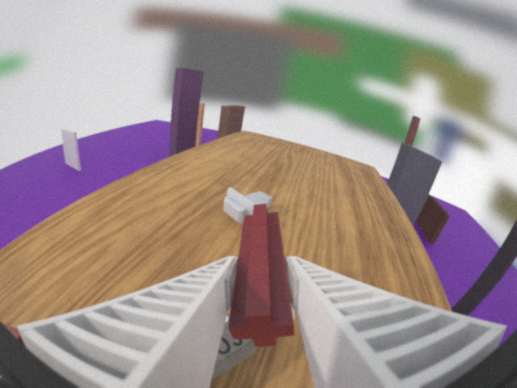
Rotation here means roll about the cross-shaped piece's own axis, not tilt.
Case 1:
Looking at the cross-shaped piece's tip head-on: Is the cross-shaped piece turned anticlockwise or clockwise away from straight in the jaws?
clockwise
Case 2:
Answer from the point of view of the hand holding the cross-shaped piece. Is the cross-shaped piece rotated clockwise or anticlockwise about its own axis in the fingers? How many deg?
anticlockwise, 7°
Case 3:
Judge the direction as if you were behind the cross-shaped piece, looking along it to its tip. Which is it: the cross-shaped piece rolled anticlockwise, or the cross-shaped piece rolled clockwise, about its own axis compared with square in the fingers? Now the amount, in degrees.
anticlockwise, 7°
